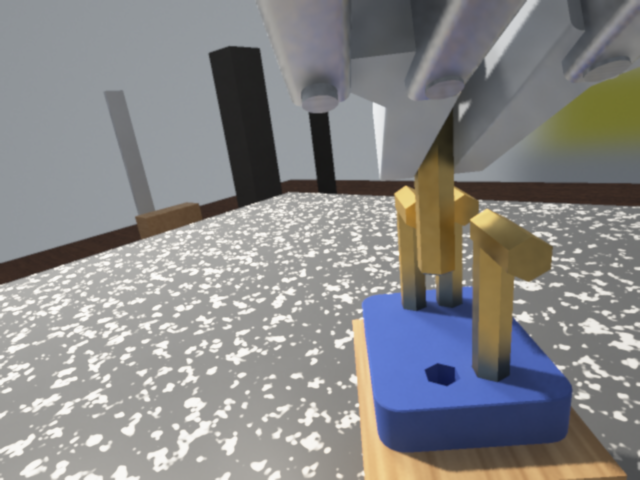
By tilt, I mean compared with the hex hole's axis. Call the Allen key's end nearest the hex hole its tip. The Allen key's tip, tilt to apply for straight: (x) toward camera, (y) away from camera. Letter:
y
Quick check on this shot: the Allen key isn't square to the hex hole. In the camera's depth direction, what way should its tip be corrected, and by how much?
Away from the camera, 3°
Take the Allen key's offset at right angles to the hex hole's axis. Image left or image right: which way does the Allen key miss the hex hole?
Image left
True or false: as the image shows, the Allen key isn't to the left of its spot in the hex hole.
False
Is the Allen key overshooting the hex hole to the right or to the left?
left
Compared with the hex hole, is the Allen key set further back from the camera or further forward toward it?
Further back
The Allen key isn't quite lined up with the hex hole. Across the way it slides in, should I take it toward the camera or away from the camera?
toward
